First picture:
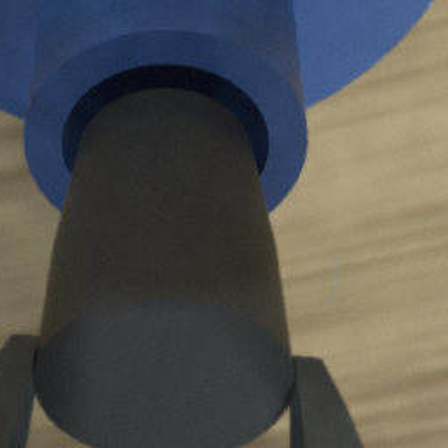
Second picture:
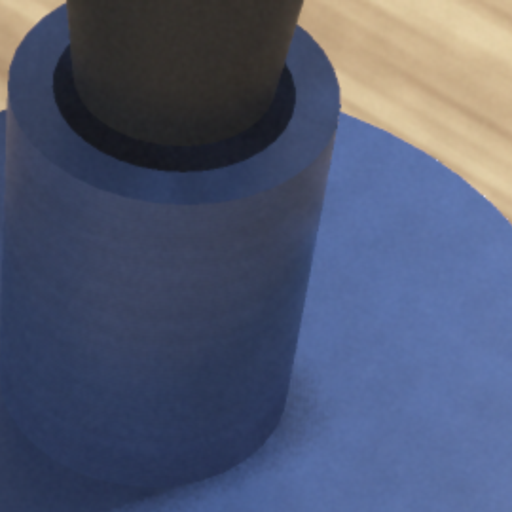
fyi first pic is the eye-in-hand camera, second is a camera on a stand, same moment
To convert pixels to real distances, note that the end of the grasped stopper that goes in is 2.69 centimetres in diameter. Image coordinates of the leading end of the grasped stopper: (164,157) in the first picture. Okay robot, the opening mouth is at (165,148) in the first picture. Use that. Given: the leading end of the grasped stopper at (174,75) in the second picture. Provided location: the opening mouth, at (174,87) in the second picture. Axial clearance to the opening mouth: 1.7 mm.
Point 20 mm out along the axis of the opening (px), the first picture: (164,258)
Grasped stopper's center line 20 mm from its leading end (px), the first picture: (164,269)
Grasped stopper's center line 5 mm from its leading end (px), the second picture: (178,40)
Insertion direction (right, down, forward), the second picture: [-0.03, 0.62, 0.79]
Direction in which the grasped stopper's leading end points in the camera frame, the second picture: [-0.03, 0.61, 0.79]
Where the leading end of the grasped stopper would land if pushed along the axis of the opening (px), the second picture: (173,87)
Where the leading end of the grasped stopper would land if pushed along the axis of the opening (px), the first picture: (165,148)

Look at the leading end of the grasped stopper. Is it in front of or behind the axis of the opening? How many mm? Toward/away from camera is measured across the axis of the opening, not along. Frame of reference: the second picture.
0 mm

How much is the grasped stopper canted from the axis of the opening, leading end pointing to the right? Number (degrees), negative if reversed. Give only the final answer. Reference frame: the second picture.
0
